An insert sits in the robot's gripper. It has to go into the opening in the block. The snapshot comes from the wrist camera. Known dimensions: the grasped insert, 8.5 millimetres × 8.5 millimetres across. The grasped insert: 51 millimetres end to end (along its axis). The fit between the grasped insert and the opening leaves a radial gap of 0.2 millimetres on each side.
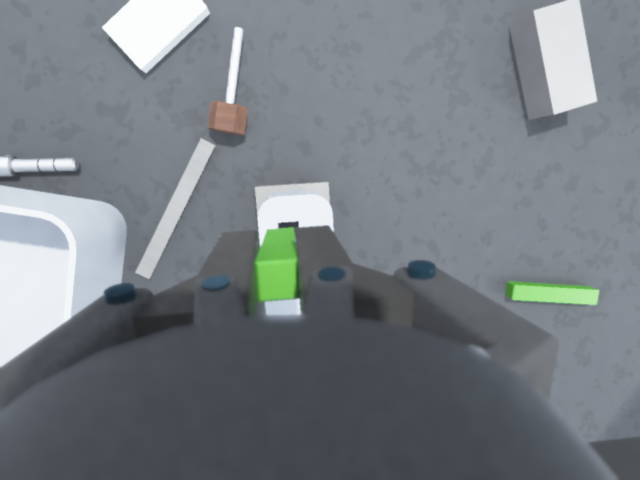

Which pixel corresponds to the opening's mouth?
x=288, y=232
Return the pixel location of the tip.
x=281, y=241
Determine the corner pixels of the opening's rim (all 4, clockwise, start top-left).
x=277, y=222, x=298, y=221, x=300, y=242, x=278, y=243
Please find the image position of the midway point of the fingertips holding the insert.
x=279, y=271
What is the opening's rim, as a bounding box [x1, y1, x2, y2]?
[277, 221, 300, 243]
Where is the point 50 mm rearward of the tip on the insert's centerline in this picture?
x=277, y=280
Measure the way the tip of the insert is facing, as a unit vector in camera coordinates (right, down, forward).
[-0.07, -0.16, 0.98]
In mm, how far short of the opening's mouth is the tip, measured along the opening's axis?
Can't tell exactly when looking along the axis: probably 39 to 58 mm. A look from the side would help.
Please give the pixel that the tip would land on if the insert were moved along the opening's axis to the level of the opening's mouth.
x=282, y=225
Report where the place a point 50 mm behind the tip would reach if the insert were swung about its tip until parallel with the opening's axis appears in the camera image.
x=279, y=280
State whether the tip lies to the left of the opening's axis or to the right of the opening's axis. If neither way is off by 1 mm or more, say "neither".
Left
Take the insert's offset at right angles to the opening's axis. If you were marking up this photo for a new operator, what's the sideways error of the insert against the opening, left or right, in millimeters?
Left, 2.7 mm
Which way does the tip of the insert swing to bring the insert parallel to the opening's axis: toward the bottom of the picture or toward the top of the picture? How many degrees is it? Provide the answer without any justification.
0 deg
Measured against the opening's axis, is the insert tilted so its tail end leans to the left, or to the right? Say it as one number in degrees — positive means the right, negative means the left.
0
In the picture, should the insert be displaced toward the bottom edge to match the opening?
Yes
